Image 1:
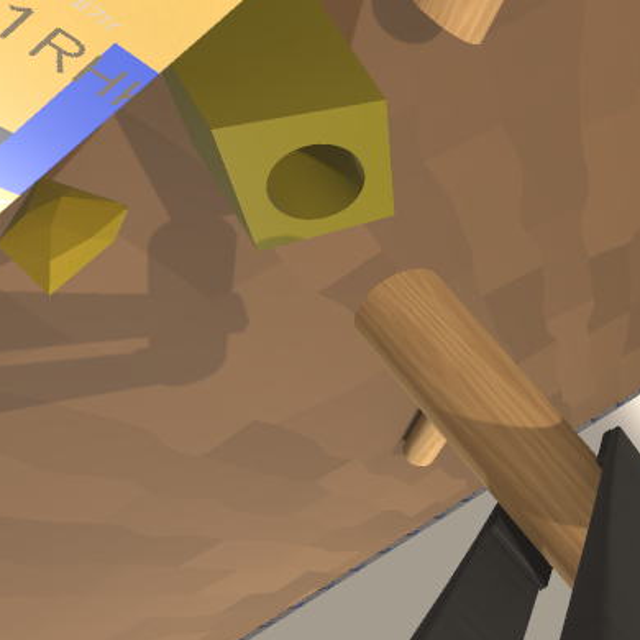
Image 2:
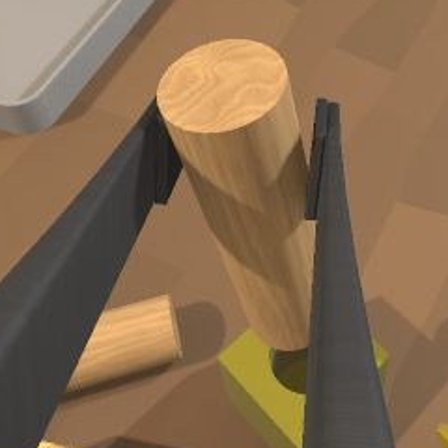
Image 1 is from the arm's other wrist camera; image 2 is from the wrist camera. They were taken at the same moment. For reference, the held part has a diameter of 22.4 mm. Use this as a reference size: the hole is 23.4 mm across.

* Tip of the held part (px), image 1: (400,306)
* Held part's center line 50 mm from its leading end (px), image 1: (540,469)
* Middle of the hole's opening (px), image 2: (307,354)
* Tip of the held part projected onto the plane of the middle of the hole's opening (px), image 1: (310,166)
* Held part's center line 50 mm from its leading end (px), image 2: (255,189)
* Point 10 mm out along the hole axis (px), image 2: (307,340)
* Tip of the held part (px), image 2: (292,307)

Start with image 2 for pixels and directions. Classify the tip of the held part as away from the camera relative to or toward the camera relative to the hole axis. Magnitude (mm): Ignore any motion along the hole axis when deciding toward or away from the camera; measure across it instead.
Toward, 4.3 mm

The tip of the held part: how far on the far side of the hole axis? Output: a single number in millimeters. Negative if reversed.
-4.3

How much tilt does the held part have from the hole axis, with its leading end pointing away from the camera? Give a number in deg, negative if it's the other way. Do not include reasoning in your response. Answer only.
-3
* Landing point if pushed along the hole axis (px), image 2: (296,369)
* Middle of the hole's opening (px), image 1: (317,183)
